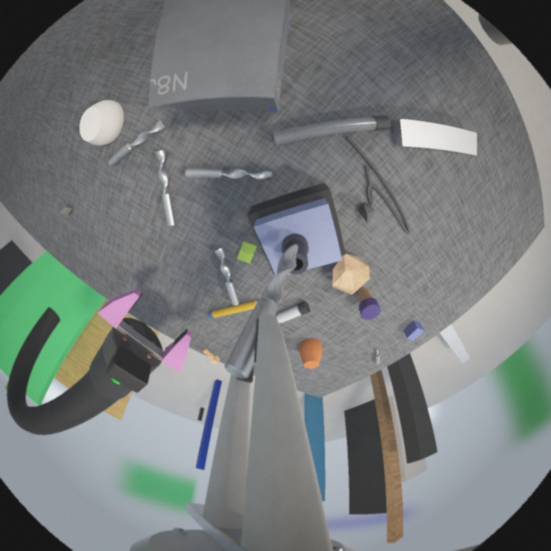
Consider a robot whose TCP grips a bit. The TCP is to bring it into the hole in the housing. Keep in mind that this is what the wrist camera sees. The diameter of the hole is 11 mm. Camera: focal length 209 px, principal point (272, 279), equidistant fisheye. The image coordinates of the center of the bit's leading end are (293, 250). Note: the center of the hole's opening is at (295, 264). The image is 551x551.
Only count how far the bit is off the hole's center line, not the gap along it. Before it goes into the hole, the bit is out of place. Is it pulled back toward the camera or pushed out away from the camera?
Pulled back
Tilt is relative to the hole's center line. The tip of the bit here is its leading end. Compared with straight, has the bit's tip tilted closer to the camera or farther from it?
Closer to the camera.
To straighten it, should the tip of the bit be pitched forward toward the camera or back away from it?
The tip should be pitched back away from the camera.
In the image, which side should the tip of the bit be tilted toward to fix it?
Left
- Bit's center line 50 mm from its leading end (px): (265, 309)
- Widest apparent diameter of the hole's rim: 15 px
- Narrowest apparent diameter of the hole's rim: 12 px
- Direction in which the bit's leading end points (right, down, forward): [0.33, -0.65, 0.68]
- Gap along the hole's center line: 11.1 mm
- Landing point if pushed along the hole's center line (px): (293, 242)
